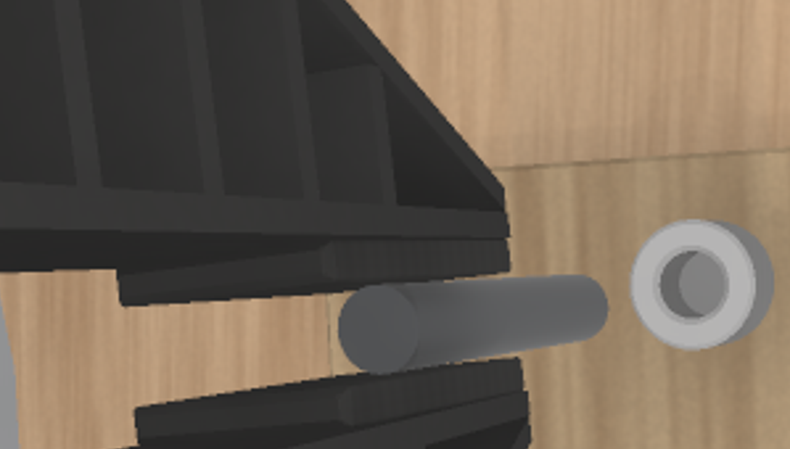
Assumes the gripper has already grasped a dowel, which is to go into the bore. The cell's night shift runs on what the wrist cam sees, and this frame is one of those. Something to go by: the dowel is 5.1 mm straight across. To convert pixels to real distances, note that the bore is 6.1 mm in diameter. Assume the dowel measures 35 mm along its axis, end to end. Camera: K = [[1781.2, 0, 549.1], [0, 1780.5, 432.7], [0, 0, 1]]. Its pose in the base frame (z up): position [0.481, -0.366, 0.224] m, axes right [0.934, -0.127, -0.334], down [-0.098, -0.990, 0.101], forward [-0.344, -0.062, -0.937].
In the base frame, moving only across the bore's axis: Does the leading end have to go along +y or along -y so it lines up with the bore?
+y
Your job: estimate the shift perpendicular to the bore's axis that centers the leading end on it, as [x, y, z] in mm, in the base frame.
[1.1, 0.9, 0.0]
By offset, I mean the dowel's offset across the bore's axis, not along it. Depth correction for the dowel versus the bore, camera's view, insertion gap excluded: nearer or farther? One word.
nearer
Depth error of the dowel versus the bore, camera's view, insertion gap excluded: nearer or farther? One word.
farther
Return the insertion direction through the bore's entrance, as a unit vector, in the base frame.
[0.00, 0.00, -1.00]
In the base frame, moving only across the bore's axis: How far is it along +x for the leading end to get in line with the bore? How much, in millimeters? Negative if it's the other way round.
1
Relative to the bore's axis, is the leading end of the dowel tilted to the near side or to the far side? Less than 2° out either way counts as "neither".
neither
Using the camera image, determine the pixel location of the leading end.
[576, 307]
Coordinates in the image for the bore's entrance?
[690, 285]
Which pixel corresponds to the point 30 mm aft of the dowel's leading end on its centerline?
[413, 325]
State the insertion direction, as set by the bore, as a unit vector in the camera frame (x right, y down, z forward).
[0.33, -0.10, 0.94]
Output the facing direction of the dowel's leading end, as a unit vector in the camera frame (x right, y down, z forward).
[0.33, -0.10, 0.94]
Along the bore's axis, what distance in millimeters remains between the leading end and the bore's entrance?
29 mm
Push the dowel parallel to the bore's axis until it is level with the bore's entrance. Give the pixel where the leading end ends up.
[680, 296]
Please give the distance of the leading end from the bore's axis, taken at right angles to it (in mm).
1 mm
